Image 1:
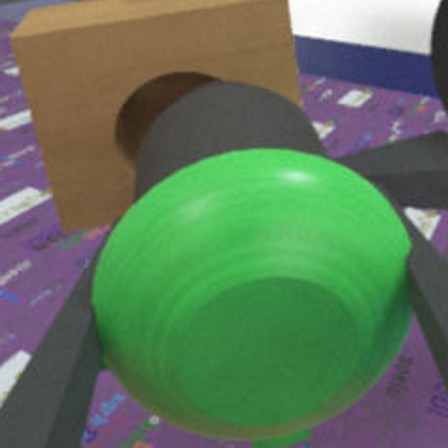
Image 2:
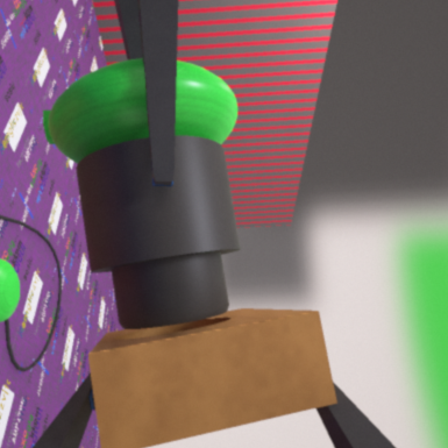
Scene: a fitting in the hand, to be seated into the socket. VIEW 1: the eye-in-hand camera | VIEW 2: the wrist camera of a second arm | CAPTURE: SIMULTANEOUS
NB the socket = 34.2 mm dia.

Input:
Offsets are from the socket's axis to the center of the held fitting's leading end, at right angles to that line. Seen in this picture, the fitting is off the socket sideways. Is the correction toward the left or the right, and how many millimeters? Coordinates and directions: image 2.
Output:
Toward the left, 1 mm
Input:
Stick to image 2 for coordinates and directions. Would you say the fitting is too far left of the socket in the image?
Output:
No
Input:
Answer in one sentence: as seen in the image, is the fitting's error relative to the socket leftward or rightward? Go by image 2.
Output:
Its error is rightward.
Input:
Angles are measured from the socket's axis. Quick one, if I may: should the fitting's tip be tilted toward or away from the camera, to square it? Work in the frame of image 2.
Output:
Toward
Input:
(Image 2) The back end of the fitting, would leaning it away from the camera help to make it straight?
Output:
Yes
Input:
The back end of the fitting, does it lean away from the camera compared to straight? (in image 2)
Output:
No
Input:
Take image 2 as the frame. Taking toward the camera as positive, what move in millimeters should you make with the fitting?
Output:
-9 mm
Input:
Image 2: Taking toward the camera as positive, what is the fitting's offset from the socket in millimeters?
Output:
9 mm
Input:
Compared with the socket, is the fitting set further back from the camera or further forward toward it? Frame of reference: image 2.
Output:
Further forward
